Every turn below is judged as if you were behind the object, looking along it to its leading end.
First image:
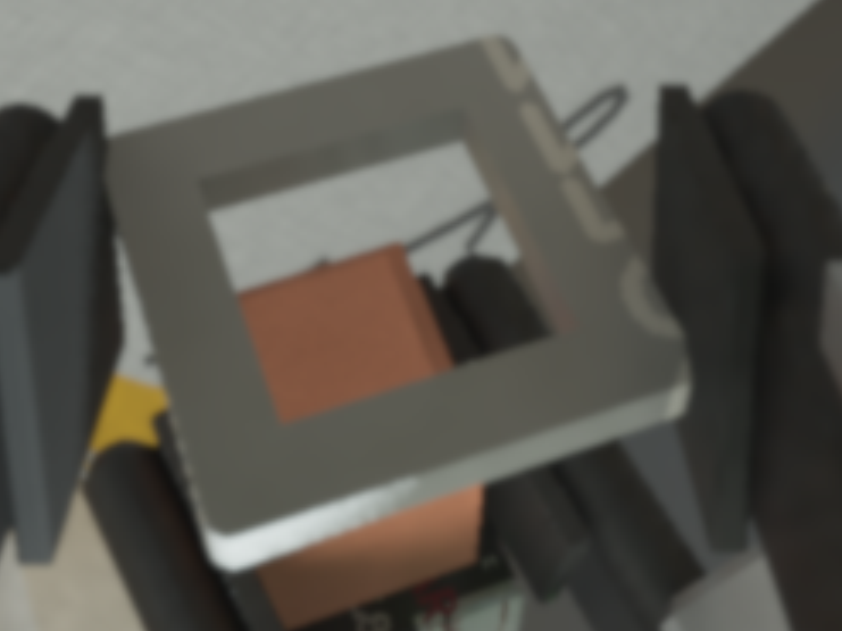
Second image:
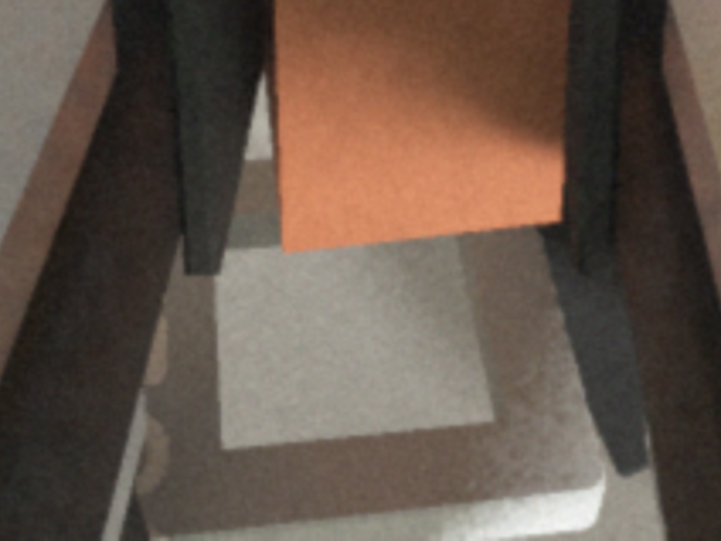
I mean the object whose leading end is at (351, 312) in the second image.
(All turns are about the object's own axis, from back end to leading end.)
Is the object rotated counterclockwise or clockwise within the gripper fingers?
counterclockwise

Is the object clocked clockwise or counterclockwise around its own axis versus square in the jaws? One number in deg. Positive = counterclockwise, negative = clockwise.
20

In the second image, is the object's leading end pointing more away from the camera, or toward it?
toward

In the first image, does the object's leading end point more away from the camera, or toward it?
away
